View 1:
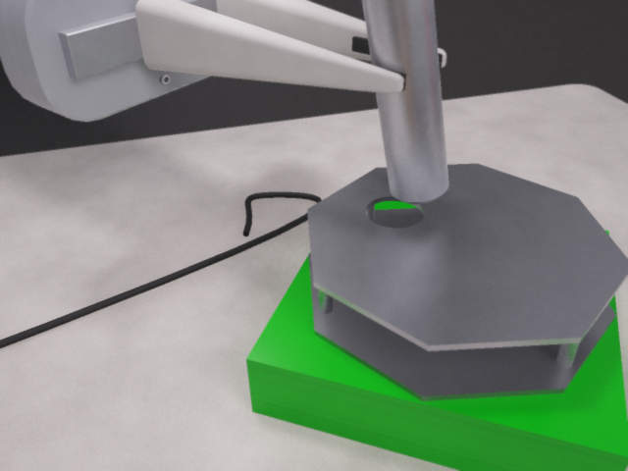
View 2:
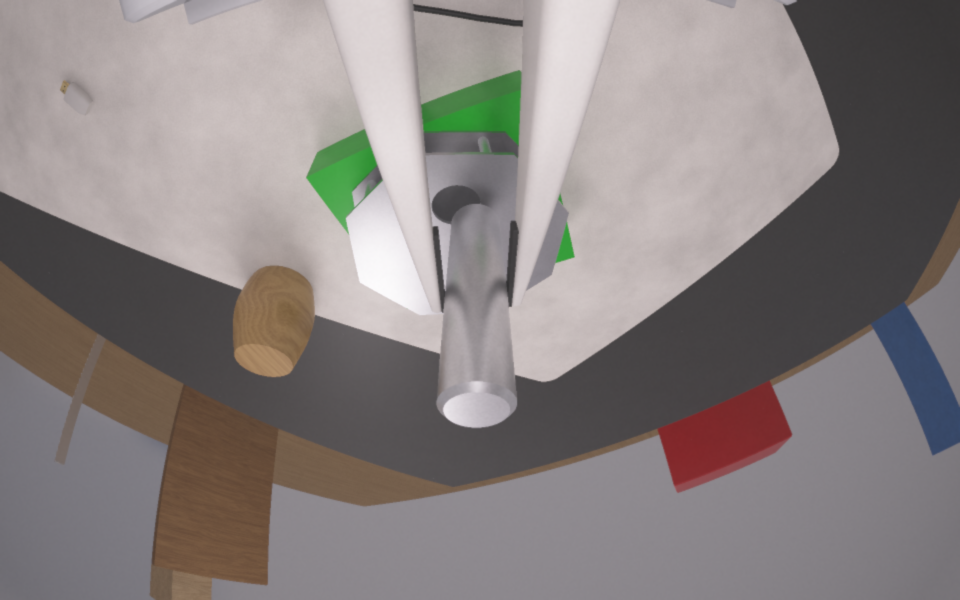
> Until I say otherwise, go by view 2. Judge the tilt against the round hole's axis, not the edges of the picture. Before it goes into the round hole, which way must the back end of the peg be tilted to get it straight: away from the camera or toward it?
The back end must be tilted 9° away from the camera.
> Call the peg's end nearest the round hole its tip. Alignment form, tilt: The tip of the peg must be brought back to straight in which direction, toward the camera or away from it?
The tip must be brought back 9° toward the camera.
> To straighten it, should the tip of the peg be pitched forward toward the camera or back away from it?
The tip should be pitched forward toward the camera.
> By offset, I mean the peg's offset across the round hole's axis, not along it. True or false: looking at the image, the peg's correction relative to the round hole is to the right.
False
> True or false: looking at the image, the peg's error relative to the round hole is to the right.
True
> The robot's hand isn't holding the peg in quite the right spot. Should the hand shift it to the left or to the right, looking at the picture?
It should shift it to the left.
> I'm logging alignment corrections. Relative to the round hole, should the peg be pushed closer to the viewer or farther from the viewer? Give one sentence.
It should be pushed closer to the viewer.
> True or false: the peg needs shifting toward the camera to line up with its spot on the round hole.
True
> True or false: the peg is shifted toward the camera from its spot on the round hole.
False
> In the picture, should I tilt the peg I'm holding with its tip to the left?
Yes
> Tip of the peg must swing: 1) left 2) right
1
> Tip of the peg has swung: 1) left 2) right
2
